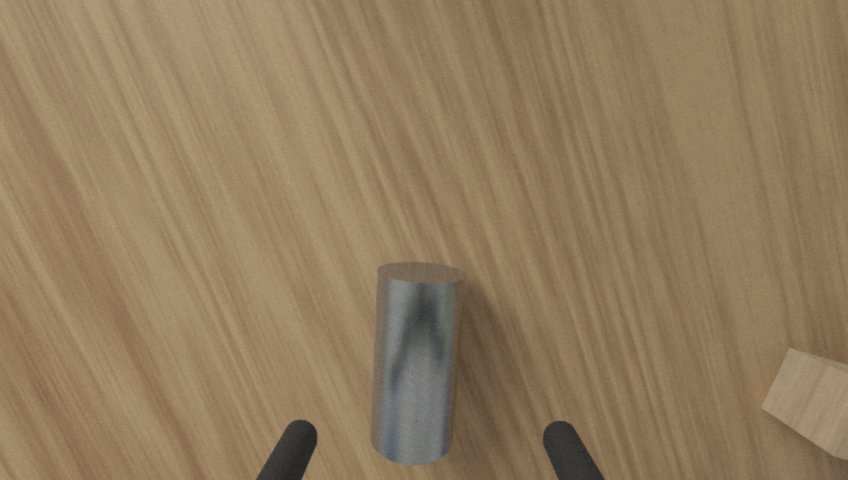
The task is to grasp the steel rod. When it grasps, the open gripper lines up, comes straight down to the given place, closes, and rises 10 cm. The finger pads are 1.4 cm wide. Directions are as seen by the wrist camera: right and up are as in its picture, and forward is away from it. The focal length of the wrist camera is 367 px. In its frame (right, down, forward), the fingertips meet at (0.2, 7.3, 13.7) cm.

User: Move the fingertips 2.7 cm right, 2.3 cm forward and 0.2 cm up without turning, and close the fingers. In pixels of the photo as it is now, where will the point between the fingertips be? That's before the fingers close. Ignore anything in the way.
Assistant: (489, 404)

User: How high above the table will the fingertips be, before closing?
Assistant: 2.7 cm

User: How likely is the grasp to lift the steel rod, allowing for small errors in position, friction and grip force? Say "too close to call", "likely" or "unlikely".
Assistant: unlikely
